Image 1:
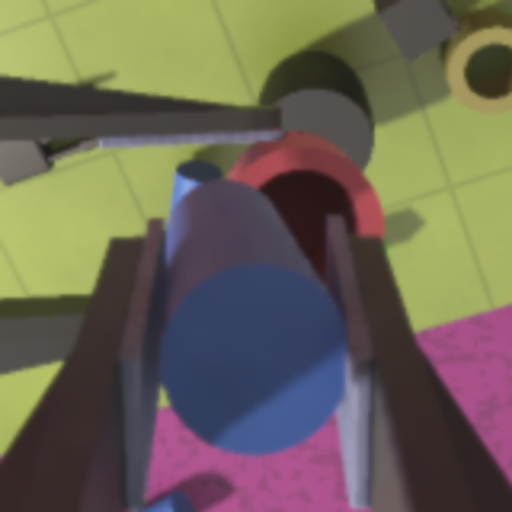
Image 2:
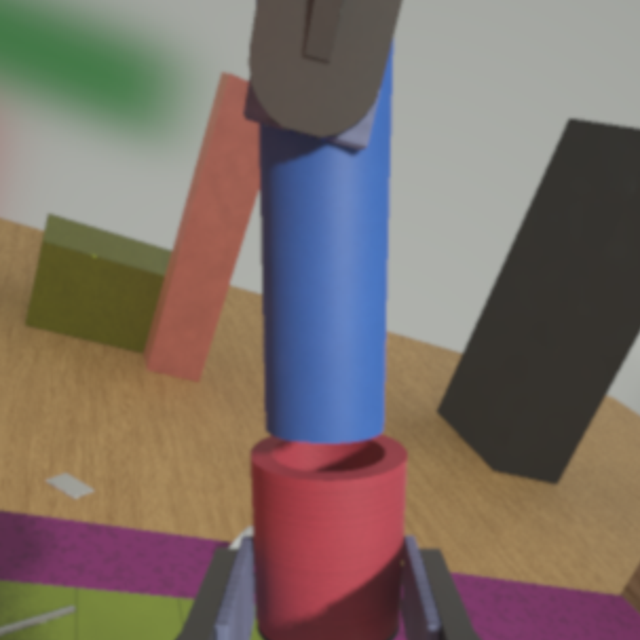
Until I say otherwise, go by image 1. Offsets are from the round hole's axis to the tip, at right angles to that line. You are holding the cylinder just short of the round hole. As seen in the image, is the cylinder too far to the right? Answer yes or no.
No
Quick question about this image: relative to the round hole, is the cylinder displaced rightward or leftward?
It's displaced leftward.
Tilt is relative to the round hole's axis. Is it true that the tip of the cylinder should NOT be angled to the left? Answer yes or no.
yes
